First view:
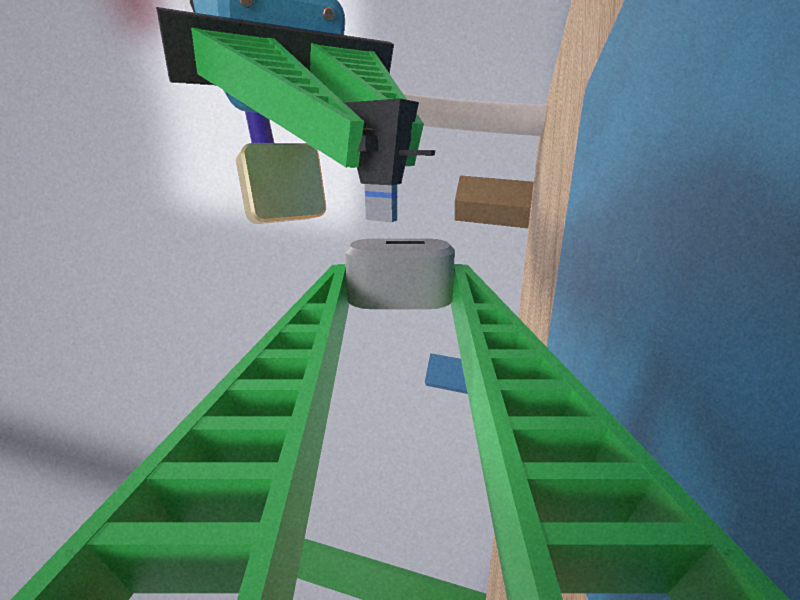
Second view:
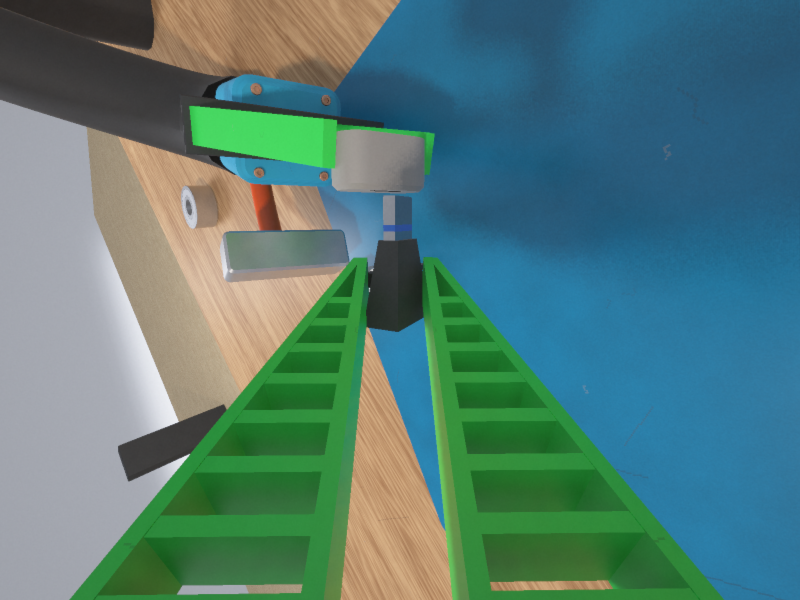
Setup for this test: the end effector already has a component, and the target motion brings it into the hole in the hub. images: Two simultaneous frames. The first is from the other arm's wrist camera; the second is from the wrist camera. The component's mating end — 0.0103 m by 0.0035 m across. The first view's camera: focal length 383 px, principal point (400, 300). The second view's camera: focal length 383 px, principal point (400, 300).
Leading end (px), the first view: (381, 220)
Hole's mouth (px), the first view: (405, 242)
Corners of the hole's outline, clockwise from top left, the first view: (386, 240), (424, 240), (425, 244), (385, 244)
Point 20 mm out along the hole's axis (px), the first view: (405, 167)
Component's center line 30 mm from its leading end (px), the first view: (379, 118)
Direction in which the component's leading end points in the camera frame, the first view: [0.00, 0.93, 0.37]
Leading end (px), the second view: (398, 196)
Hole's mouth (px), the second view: (386, 191)
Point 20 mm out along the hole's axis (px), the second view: (386, 253)
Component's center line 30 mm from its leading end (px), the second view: (398, 305)
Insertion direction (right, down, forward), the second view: [0.00, -0.98, -0.21]
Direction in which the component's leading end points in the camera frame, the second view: [0.00, -0.98, -0.21]
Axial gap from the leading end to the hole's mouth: 3 mm
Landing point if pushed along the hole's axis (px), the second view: (398, 185)
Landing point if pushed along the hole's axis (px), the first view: (381, 228)
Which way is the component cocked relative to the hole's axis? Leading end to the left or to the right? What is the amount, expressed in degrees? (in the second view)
0 degrees
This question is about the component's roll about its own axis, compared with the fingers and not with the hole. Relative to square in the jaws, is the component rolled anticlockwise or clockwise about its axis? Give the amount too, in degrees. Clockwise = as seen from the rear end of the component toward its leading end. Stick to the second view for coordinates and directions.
Anticlockwise, 28 degrees
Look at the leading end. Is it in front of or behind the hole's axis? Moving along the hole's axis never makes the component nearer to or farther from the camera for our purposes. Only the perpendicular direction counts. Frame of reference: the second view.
In front
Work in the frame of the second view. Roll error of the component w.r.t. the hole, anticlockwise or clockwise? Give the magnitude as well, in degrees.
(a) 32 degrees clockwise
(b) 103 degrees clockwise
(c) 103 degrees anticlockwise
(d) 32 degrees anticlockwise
a
